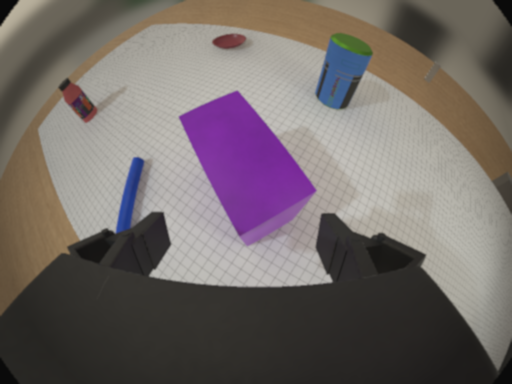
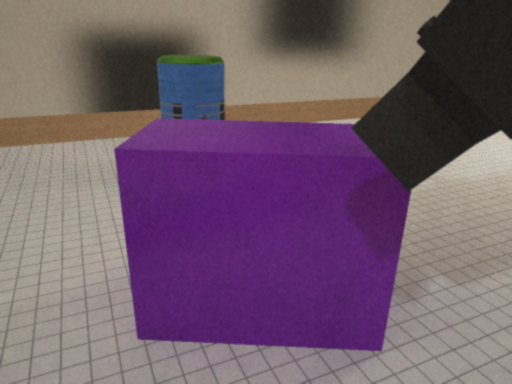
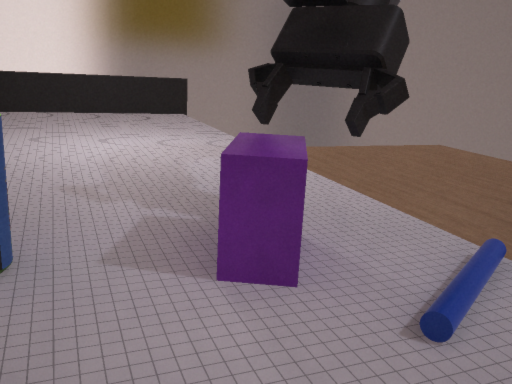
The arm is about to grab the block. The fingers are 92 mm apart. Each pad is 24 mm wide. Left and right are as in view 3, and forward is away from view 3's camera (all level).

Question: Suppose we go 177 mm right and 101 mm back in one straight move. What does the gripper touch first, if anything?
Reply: Nothing
